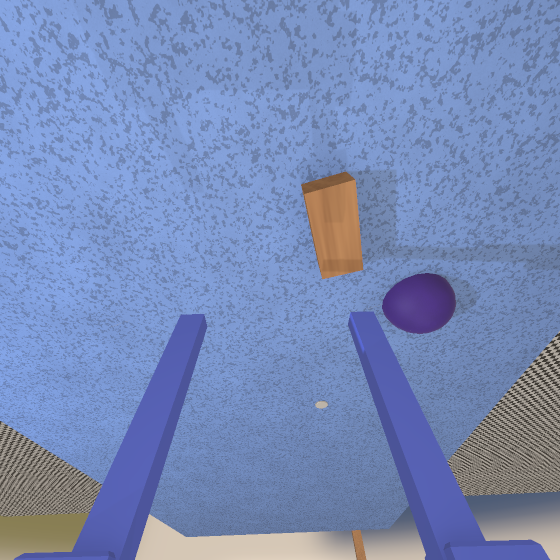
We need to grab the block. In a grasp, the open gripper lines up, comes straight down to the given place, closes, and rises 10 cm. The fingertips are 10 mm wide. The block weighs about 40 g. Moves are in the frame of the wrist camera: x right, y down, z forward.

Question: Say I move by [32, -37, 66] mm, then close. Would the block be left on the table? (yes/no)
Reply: no

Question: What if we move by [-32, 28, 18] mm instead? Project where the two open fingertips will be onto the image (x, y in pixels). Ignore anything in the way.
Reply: [166, 356] and [292, 354]

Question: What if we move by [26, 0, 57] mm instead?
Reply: [258, 308] and [360, 306]

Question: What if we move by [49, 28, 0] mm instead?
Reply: [288, 367] and [430, 365]

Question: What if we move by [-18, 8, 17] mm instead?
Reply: [186, 327] and [313, 325]

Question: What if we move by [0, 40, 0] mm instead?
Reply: [206, 387] and [348, 385]

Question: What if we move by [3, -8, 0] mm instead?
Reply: [210, 306] and [353, 303]

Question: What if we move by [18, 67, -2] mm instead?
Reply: [236, 436] and [381, 433]

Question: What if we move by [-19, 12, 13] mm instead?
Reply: [182, 335] and [313, 333]
